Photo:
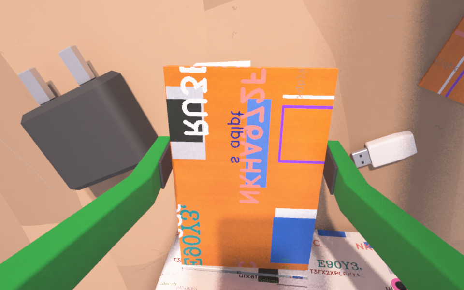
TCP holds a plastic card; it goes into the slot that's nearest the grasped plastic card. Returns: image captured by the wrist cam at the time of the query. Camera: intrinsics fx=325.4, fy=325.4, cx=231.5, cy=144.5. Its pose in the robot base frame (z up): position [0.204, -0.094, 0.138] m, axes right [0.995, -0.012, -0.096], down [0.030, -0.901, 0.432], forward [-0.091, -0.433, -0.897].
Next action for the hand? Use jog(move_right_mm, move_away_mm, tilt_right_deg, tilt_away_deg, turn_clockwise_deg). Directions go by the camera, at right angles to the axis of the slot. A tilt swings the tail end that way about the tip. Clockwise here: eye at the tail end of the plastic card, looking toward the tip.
jog(-0.1, 0.2, 1, 1, 2)
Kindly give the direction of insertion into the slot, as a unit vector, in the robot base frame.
[-0.03, -1.00, 0.00]
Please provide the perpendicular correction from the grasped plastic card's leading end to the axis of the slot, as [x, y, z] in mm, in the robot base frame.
[-0.1, 0.0, -0.2]
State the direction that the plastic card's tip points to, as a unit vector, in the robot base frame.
[-0.02, -1.00, -0.02]
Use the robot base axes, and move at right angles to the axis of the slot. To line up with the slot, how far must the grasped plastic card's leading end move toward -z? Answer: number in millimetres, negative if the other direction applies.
0.2
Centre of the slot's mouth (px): (243,272)
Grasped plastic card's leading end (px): (244,266)
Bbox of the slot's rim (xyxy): [183, 266, 305, 278]
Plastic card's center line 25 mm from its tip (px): (245,221)
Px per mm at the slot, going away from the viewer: 1.8
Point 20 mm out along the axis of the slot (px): (245,236)
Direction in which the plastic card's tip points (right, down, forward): [0.00, 0.89, 0.46]
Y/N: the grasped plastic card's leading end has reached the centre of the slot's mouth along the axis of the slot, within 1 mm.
No
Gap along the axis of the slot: 3.5 mm
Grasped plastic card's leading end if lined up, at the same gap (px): (243,266)
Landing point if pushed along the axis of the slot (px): (243,272)
